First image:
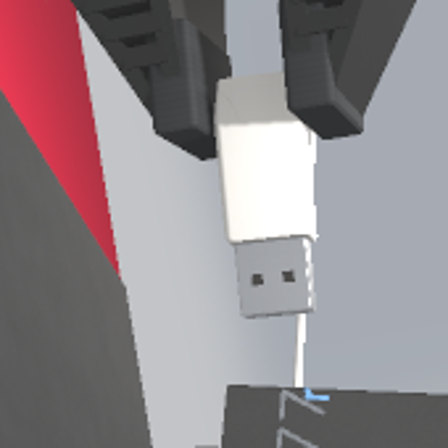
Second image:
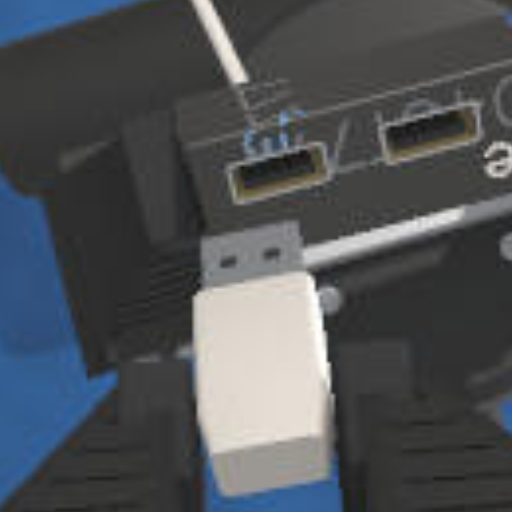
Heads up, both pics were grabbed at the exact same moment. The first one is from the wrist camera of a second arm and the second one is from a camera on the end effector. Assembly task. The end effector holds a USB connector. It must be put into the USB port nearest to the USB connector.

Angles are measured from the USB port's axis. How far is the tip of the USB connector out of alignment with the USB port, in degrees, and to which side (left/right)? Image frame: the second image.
9 degrees, right
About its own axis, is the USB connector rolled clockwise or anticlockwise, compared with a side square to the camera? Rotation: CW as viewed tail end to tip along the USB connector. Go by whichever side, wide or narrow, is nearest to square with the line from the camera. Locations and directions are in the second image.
anticlockwise
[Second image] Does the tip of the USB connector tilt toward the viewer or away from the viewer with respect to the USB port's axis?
toward
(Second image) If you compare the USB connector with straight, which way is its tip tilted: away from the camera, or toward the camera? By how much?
Toward the camera, 11 degrees
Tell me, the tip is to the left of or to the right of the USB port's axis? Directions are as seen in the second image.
left
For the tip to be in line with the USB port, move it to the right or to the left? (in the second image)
right
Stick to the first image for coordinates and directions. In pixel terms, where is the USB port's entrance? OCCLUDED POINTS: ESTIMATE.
(310, 403)
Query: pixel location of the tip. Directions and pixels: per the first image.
(278, 314)
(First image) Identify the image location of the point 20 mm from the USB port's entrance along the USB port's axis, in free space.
(319, 288)
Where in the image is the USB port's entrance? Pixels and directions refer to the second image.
(279, 173)
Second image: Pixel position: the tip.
(251, 242)
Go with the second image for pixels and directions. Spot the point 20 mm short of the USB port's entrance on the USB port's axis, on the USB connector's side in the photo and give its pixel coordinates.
(305, 235)
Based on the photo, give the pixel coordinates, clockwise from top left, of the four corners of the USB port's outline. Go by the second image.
(230, 168), (320, 144), (327, 177), (237, 201)
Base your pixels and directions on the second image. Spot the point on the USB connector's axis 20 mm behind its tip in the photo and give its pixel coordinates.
(260, 351)
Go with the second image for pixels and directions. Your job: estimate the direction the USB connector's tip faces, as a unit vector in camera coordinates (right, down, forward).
[-0.05, -0.71, 0.70]
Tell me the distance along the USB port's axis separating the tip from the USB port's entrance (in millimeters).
14.7
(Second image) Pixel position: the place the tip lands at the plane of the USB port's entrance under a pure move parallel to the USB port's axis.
(235, 196)
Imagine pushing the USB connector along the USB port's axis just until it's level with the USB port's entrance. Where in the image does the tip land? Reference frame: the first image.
(271, 399)
